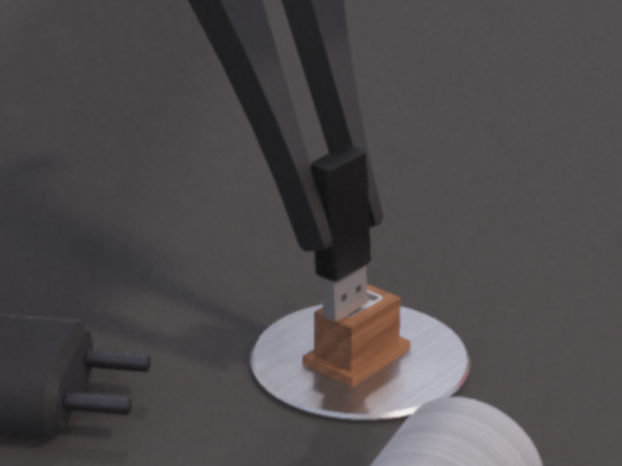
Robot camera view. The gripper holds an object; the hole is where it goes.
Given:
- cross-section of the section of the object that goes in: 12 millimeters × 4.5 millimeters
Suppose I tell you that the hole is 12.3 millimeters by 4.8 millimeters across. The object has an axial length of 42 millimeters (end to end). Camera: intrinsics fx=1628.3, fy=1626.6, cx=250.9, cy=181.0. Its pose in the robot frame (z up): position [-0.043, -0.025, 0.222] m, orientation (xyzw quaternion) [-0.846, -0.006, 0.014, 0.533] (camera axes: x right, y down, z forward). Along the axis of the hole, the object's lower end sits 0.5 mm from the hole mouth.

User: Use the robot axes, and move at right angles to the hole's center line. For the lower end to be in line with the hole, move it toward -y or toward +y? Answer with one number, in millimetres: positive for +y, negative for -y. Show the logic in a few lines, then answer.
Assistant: Move to the right ≈ 3.0 mm, along [1.00, -0.04, 0.00]
Move further from the camera ≈ 4.1 mm, along [0.04, 1.00, 0.00]
y: 3.0 × -0.04 + 4.1 × 1.0 = 4.0 mm
Answer: +4.0
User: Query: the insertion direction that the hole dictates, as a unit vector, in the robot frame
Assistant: [0.00, 0.00, -1.00]
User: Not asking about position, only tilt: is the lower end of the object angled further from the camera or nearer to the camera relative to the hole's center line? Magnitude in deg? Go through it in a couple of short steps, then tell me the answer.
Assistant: If it were straight, the object would be seen about 60° from end-on
It's seen about 59° from end-on
Its upper end leans 60 - 59 = 1° nearer to the camera, so its lower end points further from the camera
Answer: 1° further
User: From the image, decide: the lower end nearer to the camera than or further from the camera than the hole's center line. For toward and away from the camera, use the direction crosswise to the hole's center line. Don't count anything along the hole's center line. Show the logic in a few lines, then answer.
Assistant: Lower end at (345, 310), hole at (357, 303)
Gap along the axis ≈ 0.5 mm
Pushed straight in, it lands at (345, 311)
Its miss has a component of 8.2 px nearer to the camera
Scale that way ≈ 2.01 px/mm
Offset = 8.2 / 2.01 = 4.1 mm
Answer: nearer
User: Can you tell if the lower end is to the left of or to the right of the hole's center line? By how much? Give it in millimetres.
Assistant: 3.0 mm left
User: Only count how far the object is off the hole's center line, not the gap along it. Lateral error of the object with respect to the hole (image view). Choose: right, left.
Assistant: Left
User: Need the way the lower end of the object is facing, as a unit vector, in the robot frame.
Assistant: [0.05, 0.02, -1.00]
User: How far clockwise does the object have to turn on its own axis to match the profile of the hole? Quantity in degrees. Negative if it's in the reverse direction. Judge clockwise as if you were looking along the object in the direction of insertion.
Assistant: -3
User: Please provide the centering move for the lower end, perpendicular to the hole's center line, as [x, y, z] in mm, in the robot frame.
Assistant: [3.2, 4.0, 0.0]
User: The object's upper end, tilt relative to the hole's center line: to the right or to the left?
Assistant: left
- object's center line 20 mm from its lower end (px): (342, 239)
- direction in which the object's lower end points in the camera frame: [0.07, 0.89, 0.45]
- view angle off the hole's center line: 60°
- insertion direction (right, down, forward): [0.02, 0.90, 0.43]
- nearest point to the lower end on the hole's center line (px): (357, 302)
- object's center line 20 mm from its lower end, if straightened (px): (346, 238)
